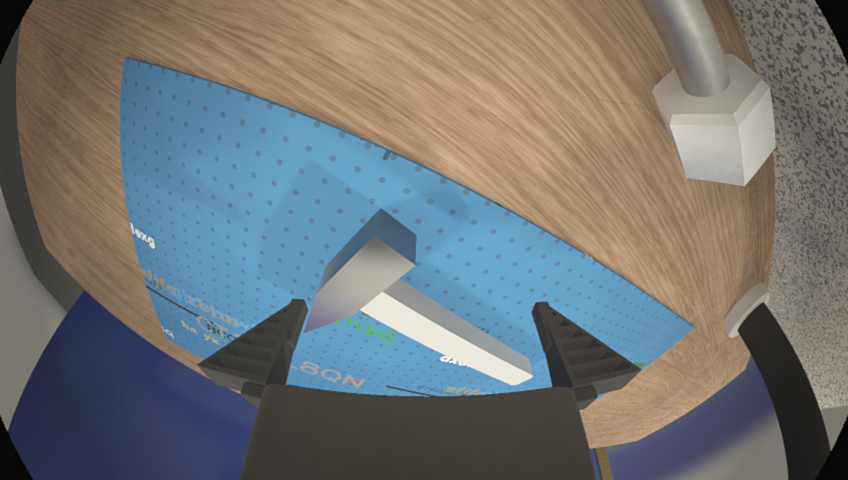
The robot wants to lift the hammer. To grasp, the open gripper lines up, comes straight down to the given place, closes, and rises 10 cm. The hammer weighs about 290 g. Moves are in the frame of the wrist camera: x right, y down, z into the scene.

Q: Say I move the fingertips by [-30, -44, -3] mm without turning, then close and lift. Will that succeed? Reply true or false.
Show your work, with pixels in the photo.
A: Open fingertips: [249, 213] and [472, 213]
Their height above the table: 6 mm
Way in: clear.
The fingers overlap it by 16 mm from their tips.
They only catch its edge, so the first finger pushes it aside.
Answer: false

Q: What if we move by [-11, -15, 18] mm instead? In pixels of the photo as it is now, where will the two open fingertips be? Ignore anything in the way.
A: [300, 269] and [502, 273]

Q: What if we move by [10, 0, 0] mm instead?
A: [325, 305] and [550, 306]
